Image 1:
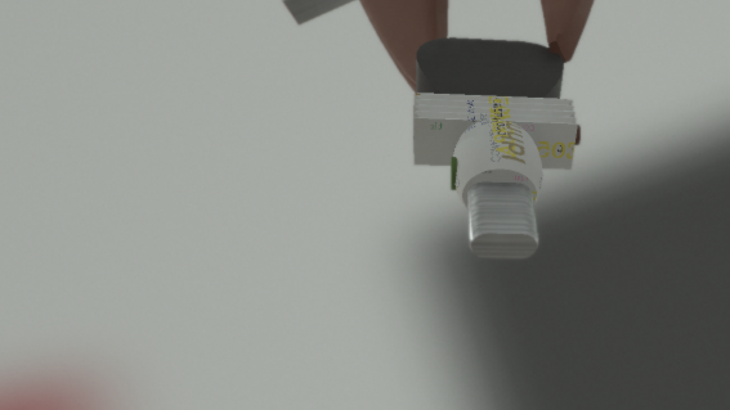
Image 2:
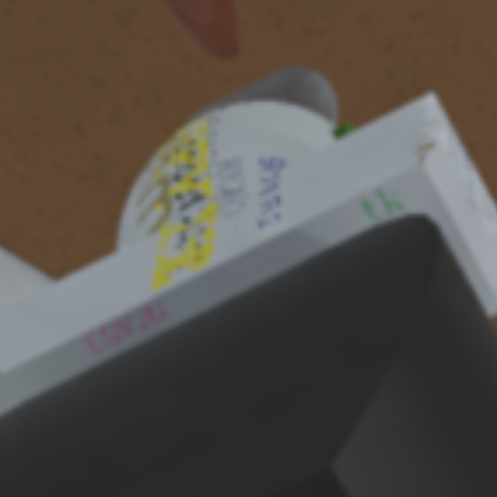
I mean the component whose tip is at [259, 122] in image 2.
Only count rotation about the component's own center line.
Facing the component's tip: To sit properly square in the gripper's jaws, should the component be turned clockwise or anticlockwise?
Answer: anticlockwise
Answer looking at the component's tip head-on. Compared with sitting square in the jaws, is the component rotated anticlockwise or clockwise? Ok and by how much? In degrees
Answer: 28° clockwise
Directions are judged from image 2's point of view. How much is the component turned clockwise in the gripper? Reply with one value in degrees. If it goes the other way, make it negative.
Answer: -28
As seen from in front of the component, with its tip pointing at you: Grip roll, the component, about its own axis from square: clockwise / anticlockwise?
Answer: clockwise
